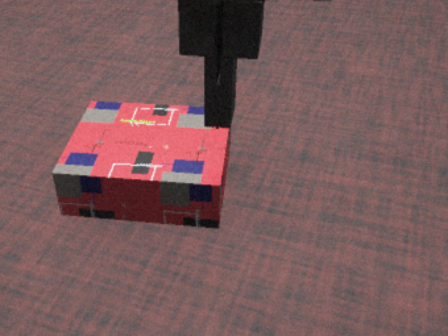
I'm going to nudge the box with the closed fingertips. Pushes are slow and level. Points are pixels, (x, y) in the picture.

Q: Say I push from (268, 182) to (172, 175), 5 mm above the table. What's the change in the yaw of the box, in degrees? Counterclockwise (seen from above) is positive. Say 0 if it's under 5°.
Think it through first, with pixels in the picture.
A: In the picture, it goes mostly left.
The center of mass is at (149, 159). Projected to the push's height, it's at (150, 173).
The push's line passes through the center of mass.
Pushing left, through the center of mass, slides it with almost no turn.
Answer: 0
